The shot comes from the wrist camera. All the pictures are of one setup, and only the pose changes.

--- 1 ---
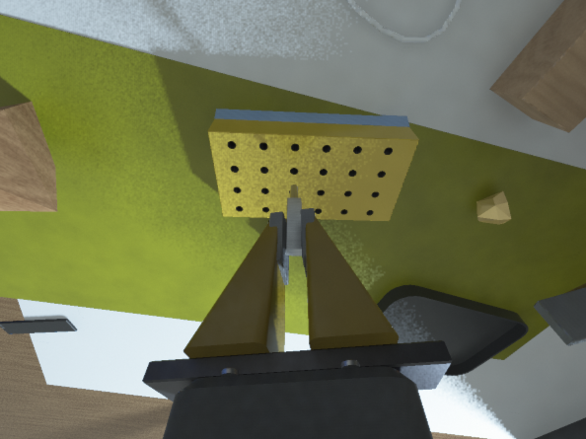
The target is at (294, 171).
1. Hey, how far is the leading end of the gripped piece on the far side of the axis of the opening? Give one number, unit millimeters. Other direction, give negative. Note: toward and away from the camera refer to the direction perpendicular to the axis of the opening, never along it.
0
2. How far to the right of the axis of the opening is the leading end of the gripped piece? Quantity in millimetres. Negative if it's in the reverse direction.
0
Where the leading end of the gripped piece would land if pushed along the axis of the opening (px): (294, 171)
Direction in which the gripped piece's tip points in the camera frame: [-0.01, -0.65, 0.76]

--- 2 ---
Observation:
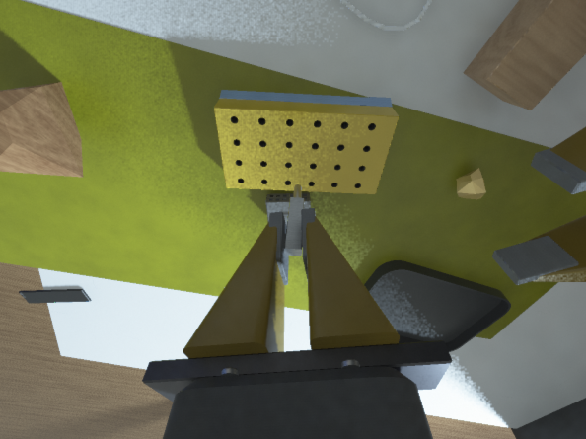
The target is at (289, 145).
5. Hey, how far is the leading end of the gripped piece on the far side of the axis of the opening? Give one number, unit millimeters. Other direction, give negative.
2
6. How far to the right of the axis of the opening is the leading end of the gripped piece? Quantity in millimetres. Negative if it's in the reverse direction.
7
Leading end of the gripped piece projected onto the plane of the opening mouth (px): (298, 148)
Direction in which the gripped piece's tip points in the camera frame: [0.05, -0.64, 0.77]
